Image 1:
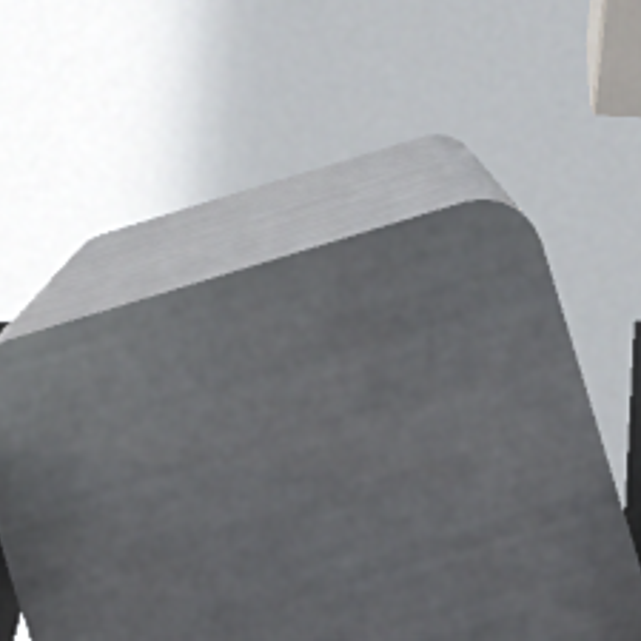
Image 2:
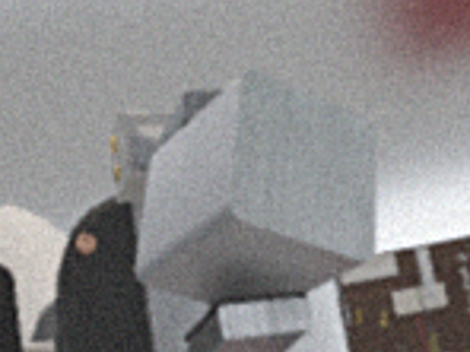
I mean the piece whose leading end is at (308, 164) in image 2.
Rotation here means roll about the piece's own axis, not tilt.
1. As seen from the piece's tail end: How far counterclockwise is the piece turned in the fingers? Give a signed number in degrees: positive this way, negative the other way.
16.8
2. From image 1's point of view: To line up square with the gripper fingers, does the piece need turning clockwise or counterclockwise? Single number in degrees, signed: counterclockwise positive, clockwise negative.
-16.8
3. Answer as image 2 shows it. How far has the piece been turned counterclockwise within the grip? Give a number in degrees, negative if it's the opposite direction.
-16.8
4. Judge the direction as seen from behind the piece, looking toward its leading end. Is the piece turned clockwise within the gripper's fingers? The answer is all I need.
no
